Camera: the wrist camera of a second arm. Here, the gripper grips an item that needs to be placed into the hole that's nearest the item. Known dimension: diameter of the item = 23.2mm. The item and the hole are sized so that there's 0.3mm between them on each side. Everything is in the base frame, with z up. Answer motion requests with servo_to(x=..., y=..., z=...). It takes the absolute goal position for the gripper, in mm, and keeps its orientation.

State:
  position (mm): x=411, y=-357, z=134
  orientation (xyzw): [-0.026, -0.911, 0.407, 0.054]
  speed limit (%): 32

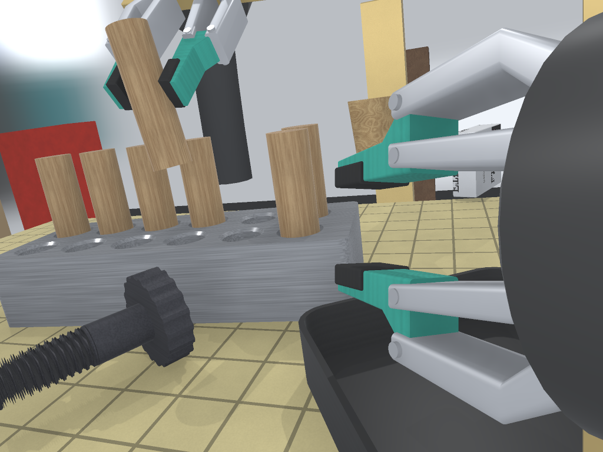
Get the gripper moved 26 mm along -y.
servo_to(x=411, y=-383, z=134)
